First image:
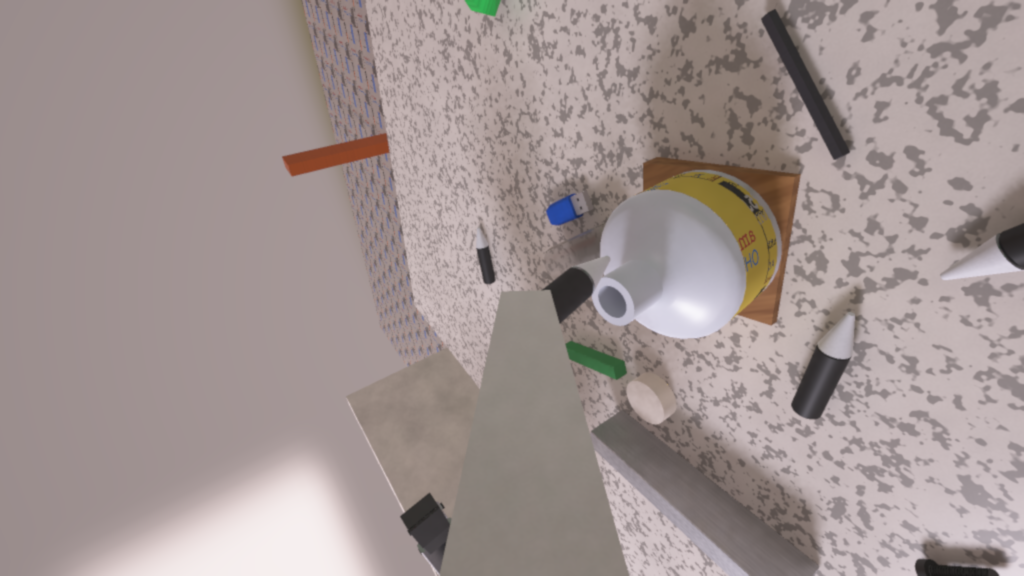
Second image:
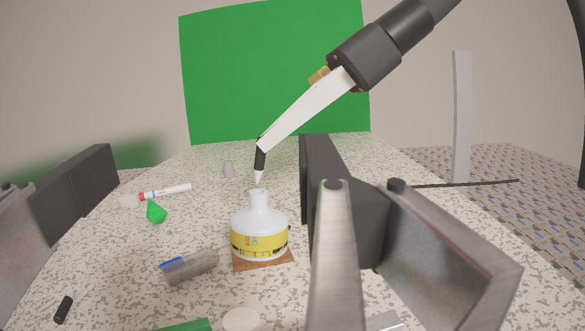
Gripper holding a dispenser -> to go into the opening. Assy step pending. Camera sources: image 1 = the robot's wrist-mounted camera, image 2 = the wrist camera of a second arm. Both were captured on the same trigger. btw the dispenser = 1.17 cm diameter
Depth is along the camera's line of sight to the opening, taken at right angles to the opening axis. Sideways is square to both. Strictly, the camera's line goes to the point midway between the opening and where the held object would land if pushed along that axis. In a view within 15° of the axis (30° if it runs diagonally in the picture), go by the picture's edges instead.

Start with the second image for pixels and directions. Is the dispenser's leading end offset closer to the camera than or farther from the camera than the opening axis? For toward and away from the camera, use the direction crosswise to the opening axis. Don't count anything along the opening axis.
Farther
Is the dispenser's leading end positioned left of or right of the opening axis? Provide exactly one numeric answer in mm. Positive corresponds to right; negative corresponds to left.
-1.4
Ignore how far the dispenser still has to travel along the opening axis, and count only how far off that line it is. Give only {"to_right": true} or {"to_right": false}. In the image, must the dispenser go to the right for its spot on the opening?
{"to_right": true}
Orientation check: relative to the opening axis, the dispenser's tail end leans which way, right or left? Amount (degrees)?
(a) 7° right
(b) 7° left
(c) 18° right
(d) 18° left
a
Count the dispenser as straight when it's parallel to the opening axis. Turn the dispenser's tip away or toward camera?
toward
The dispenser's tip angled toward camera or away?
away
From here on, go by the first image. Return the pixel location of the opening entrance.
(612, 301)
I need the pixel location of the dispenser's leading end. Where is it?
(607, 258)
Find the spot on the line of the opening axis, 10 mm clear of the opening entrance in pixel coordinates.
(594, 313)
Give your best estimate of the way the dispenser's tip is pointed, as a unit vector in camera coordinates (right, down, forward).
[0.66, -0.49, 0.57]
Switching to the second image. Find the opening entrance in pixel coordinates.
(258, 191)
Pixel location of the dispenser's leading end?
(256, 183)
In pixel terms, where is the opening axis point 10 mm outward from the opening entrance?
(258, 182)
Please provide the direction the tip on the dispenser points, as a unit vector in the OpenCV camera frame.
[-0.15, 0.94, 0.29]
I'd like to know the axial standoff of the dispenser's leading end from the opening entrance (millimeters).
2.6
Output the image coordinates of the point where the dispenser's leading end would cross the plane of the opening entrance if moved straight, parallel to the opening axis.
(256, 185)
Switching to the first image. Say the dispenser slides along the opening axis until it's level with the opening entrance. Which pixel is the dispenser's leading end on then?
(612, 256)
